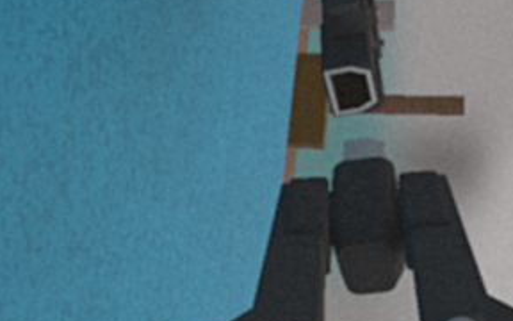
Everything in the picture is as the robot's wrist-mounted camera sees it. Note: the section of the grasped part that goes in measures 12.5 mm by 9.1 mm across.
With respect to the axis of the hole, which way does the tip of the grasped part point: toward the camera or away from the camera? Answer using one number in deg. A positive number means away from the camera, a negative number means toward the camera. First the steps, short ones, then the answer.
If it were straight, the grasped part would be seen about 43° from end-on
It's seen about 38° from end-on
Its back end leans 43 - 38 = 5° toward the camera, so its tip points away from the camera
Answer: 5

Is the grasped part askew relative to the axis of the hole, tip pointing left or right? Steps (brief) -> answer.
Tip at (368, 158)
30 mm back along its center line: (367, 249)
If it were straight, that would be at (378, 258)
The difference has a component of 10.0 px left
At about 5.07 px/mm, that's 10.0 / 5.07 = 2.0 mm
Its back end leans asin(2.0 / 30) = 4° that way, so its tip points right
Answer: right
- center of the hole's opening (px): (351, 90)
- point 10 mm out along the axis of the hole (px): (353, 114)
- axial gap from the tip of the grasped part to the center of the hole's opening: 26.7 mm
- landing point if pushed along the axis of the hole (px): (360, 89)
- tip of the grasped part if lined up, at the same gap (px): (357, 159)
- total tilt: 7 degrees
